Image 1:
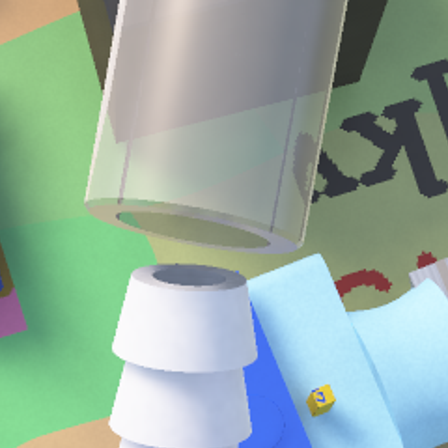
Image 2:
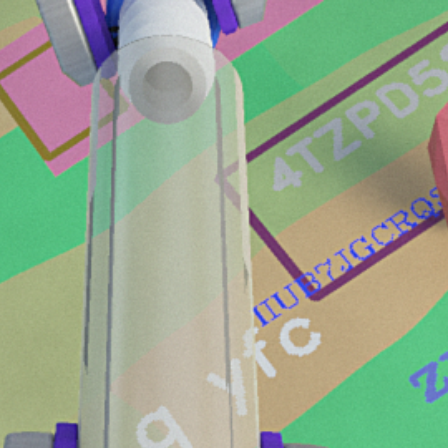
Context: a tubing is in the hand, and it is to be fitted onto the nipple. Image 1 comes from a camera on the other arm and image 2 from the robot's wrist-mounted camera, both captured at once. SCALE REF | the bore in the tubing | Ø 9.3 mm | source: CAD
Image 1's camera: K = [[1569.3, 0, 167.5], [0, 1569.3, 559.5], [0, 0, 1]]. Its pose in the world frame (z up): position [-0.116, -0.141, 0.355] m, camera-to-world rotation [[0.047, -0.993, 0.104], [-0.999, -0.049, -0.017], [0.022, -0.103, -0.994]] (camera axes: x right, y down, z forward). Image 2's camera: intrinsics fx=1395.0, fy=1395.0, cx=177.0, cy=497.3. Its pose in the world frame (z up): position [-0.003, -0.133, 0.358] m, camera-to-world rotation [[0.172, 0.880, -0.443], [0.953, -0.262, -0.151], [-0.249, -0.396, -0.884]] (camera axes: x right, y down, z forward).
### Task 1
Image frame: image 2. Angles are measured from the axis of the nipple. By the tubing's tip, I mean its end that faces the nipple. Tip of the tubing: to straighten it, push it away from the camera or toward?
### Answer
Away
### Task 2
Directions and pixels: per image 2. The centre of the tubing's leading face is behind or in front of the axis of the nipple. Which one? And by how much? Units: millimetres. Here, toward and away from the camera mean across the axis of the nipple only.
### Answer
In front, 0.1 mm
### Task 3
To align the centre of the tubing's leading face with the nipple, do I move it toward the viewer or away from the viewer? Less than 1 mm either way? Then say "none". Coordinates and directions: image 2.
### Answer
none
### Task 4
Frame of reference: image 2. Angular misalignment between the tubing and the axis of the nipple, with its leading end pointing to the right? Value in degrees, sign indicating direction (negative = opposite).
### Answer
+2
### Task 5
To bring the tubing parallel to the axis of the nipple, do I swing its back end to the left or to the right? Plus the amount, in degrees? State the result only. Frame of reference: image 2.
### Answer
Right, 2°
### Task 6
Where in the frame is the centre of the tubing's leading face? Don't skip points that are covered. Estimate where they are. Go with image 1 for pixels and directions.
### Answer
[192, 230]
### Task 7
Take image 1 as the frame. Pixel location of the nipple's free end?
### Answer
[189, 277]
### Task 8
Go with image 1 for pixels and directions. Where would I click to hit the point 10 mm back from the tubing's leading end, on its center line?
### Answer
[223, 60]
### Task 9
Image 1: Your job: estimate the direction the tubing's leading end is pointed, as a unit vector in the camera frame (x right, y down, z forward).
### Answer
[-0.18, 0.98, 0.06]
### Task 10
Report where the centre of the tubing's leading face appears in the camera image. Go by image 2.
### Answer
[167, 95]
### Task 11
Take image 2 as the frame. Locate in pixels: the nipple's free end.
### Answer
[167, 86]
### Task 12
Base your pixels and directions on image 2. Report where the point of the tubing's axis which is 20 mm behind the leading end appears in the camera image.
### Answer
[167, 265]
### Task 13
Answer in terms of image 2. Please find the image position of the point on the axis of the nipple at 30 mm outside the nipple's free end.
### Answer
[176, 225]
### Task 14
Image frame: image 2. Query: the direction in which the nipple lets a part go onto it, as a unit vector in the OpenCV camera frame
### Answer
[-0.03, -0.57, 0.82]
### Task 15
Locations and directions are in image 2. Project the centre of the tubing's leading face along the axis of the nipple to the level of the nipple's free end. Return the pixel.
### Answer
[166, 84]
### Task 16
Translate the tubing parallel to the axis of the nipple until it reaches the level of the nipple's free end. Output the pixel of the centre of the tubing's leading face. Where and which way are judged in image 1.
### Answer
[190, 277]
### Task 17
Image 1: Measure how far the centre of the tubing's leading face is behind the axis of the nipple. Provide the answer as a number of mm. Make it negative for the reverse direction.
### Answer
-0.1
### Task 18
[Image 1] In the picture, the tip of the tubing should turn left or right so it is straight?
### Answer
right
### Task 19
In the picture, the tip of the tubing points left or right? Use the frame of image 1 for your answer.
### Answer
left
